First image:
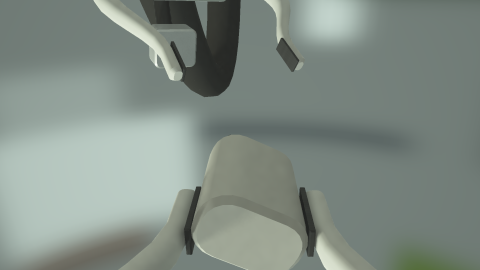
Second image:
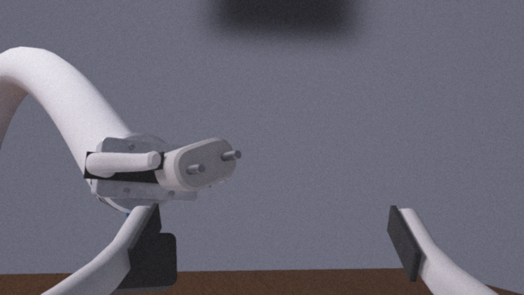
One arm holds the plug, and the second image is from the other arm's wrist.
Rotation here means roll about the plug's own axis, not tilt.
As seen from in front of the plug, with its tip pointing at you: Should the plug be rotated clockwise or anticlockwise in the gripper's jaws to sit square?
Clockwise

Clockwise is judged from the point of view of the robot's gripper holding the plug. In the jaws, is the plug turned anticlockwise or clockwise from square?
Clockwise
